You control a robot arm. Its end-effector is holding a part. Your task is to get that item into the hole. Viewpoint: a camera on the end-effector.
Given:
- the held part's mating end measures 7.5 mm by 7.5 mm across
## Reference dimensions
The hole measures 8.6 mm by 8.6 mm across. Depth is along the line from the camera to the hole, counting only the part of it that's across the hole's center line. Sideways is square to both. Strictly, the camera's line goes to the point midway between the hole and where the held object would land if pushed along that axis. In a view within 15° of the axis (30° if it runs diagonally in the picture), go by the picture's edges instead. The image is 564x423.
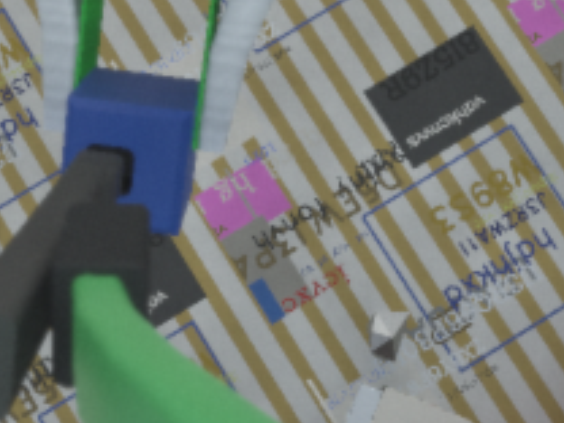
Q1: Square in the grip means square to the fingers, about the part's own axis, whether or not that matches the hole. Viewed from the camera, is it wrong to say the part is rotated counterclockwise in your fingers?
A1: Yes
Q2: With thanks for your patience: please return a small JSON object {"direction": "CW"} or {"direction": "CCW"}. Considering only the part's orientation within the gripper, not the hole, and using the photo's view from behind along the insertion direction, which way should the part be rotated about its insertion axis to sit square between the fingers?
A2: {"direction": "CCW"}
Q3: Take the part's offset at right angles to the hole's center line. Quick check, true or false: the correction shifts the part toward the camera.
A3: False
